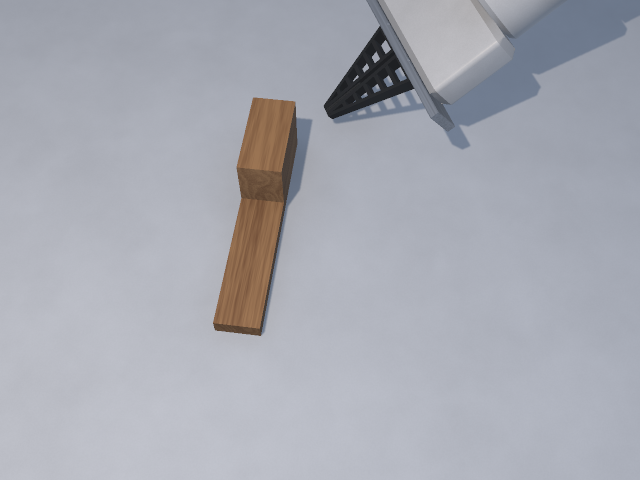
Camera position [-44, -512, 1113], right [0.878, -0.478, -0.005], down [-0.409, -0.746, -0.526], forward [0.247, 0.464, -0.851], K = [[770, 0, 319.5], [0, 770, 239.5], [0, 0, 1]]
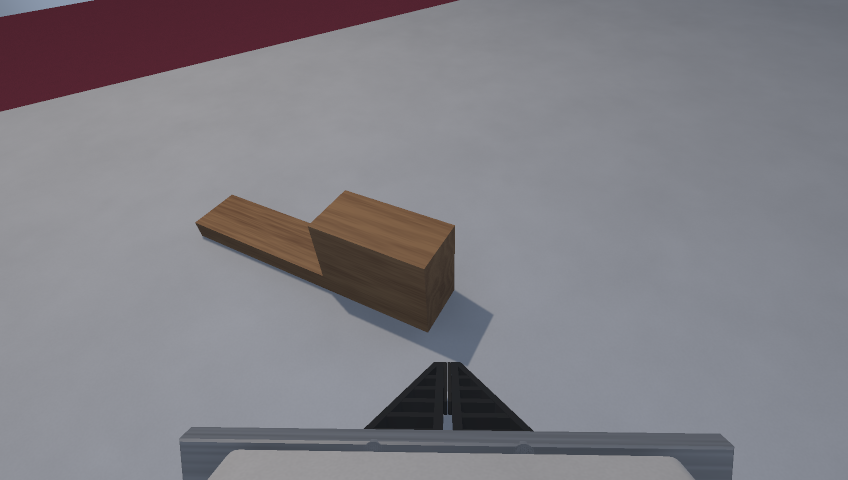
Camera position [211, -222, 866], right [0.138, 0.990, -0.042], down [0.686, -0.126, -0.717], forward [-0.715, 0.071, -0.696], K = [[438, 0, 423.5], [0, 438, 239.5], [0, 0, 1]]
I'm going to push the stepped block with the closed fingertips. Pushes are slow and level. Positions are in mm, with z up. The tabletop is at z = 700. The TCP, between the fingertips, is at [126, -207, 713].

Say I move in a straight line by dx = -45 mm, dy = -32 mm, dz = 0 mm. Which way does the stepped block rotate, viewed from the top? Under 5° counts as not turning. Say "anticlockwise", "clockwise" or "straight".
straight
